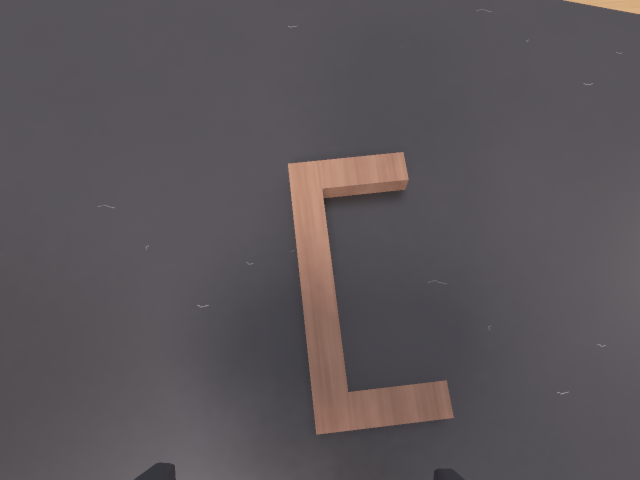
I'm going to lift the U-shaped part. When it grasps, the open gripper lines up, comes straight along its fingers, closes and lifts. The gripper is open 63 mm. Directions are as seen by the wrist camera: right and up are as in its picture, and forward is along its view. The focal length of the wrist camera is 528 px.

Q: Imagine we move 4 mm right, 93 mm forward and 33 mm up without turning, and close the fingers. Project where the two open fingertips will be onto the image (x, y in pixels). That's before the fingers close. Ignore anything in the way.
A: (245, 297) and (395, 299)

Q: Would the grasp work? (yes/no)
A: no
